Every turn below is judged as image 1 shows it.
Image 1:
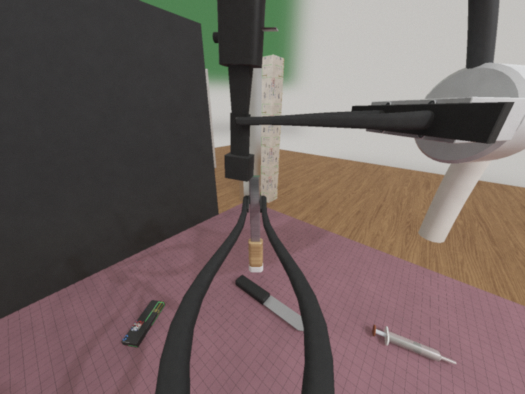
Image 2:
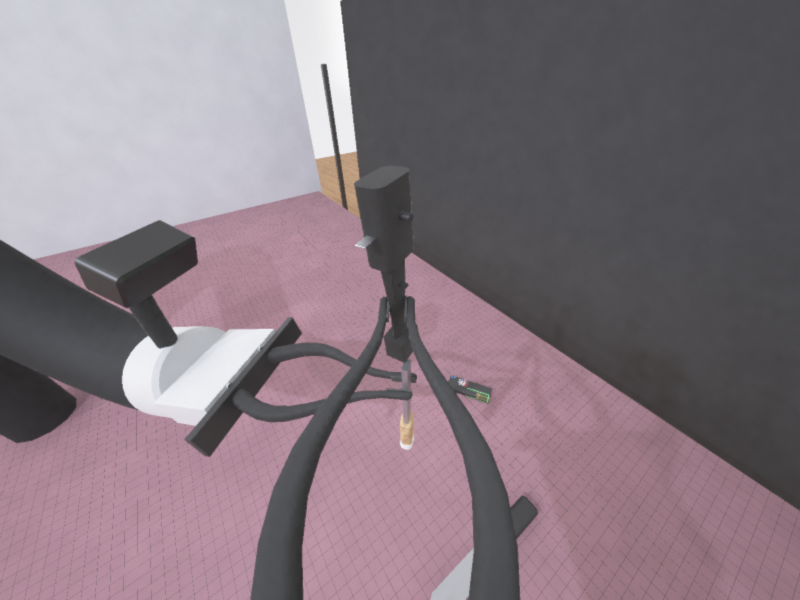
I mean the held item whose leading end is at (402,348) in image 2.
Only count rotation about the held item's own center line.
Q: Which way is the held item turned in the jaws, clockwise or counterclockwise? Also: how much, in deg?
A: clockwise, 31 degrees
